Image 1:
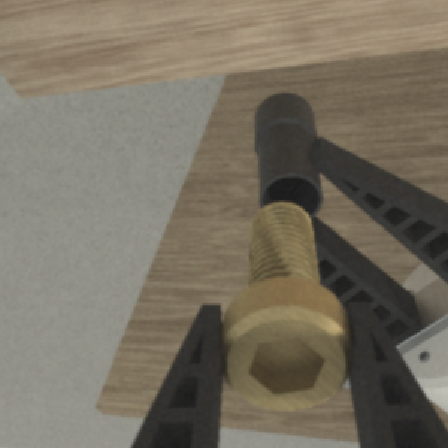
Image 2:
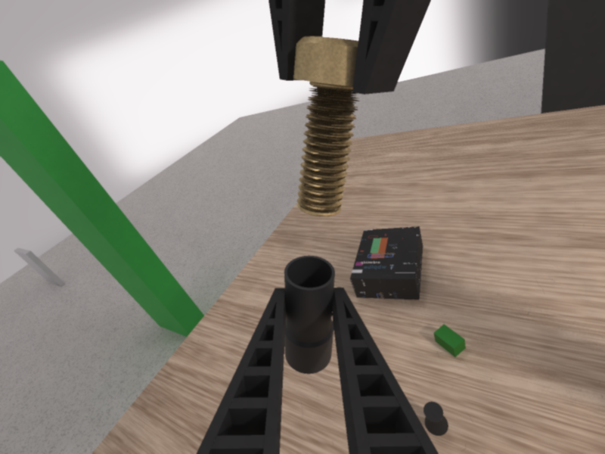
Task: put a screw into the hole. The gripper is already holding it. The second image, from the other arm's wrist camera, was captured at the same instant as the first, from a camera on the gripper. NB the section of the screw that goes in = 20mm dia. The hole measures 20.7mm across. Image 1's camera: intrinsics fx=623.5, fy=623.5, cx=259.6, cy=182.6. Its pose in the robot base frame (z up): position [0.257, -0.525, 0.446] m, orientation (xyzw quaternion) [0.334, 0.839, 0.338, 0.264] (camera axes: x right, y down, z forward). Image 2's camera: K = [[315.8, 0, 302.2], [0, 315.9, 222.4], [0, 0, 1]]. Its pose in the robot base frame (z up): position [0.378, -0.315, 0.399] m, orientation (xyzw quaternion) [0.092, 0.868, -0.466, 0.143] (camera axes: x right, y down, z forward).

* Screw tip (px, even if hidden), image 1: (281, 227)
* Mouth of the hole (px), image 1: (291, 199)
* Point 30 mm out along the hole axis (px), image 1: (295, 254)
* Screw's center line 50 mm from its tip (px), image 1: (285, 328)
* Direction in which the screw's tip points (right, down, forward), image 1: [0.01, -0.43, 0.90]
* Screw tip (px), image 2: (318, 208)
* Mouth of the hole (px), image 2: (309, 271)
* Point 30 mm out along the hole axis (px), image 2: (310, 216)
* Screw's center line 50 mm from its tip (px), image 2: (335, 83)
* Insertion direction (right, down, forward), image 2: [0.00, 0.84, 0.55]
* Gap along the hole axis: 28 mm
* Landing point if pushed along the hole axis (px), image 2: (317, 257)
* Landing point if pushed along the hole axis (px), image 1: (278, 177)
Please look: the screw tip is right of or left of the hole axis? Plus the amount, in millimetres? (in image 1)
Left, 4 mm
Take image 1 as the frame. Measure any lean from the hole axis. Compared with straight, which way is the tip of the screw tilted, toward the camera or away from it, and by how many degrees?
Away from the camera, 9°
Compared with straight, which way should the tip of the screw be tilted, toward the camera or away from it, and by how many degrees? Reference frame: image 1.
Toward the camera, 9°
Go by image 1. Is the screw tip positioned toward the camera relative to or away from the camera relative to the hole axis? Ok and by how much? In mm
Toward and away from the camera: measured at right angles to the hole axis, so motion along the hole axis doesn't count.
Toward, 10 mm
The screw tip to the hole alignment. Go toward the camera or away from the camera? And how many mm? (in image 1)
Away, 10 mm
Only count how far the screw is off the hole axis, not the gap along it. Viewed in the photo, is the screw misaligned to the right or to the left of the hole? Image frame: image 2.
Right
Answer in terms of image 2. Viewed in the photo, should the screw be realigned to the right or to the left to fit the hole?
Left
